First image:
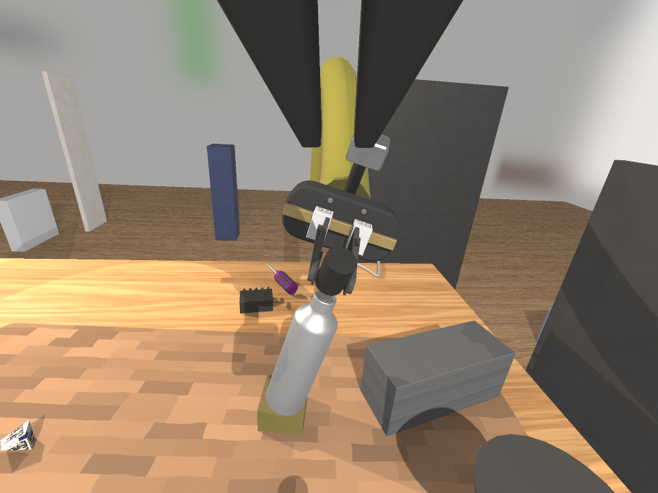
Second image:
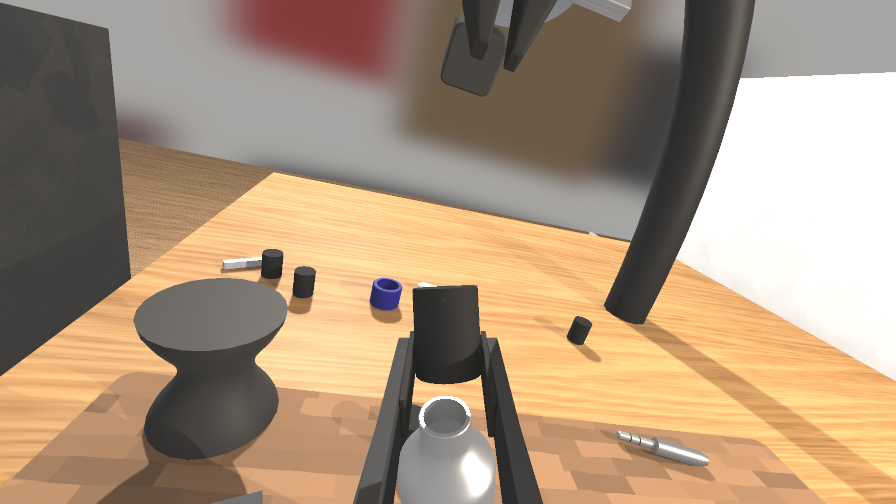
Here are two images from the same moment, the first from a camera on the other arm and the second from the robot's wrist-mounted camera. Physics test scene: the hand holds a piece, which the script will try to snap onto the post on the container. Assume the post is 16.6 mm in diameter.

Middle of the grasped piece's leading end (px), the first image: [329, 282]
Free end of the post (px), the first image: [325, 296]
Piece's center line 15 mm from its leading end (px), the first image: [335, 270]
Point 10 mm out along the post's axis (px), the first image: [330, 285]
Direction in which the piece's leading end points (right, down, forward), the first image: [-0.28, 0.60, 0.75]
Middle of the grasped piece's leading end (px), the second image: [449, 373]
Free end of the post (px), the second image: [444, 415]
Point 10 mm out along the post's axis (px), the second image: [444, 390]
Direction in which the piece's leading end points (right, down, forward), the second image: [0.05, 1.00, -0.06]
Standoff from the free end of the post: 13 mm
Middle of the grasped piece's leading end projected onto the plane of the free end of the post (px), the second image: [449, 407]
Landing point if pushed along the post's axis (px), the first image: [322, 298]

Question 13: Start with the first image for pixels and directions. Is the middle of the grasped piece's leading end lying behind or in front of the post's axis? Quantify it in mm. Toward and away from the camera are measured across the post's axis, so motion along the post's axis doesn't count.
In front, 3 mm

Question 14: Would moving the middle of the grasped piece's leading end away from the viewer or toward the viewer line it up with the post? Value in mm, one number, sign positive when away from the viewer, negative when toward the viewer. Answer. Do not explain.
3

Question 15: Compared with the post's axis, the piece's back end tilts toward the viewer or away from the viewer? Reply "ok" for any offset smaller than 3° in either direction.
Toward

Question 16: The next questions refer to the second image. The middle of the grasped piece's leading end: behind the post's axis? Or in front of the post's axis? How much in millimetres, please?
Behind, 3 mm
